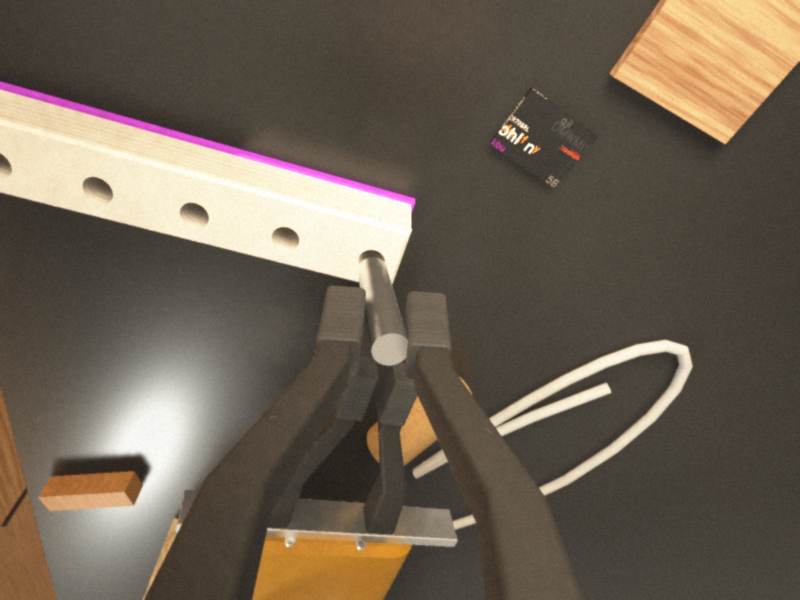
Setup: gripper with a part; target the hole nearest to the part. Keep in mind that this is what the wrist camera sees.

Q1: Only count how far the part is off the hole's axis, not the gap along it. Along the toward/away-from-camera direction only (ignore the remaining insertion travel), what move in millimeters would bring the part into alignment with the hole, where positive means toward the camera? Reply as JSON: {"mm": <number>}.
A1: {"mm": -10.1}
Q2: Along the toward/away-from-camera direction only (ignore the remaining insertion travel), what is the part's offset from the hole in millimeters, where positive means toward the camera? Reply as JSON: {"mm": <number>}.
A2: {"mm": 10.1}
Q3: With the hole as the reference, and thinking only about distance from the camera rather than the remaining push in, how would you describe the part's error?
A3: Closer to the camera than the target
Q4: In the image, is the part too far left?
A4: No
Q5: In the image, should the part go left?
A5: Yes
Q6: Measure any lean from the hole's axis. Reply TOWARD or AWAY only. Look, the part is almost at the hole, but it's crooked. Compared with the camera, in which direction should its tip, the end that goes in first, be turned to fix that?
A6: TOWARD
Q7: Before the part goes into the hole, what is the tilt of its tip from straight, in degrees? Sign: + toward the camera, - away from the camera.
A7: -8°
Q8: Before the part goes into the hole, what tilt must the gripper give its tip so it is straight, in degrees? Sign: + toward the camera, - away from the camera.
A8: +8°
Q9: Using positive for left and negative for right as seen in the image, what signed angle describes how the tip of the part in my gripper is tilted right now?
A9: 8°
